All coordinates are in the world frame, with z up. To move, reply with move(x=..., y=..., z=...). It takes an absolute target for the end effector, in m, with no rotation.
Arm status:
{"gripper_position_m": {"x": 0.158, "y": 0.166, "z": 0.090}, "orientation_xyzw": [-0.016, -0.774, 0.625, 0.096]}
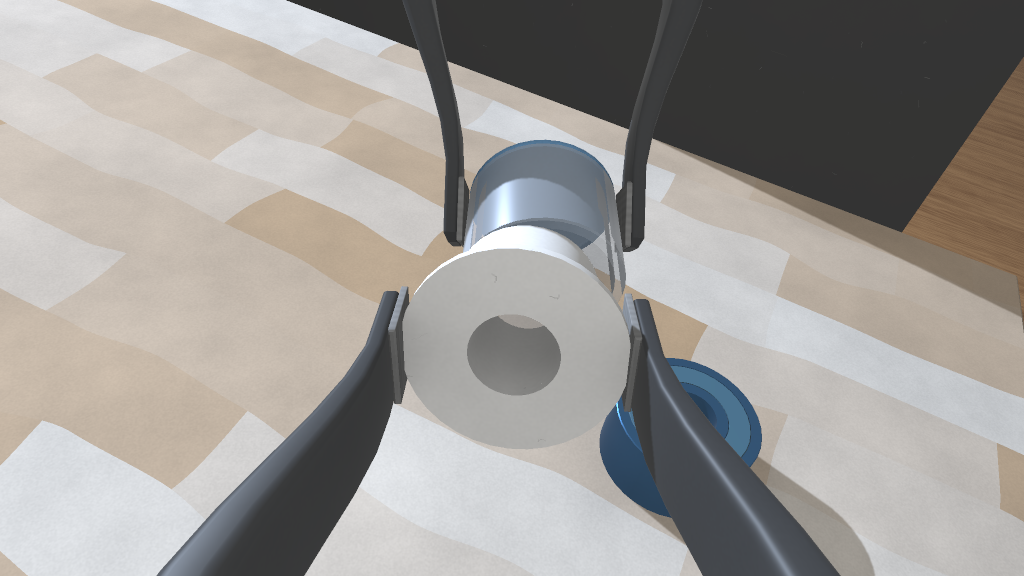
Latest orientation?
[-0.016, -0.774, 0.625, 0.096]
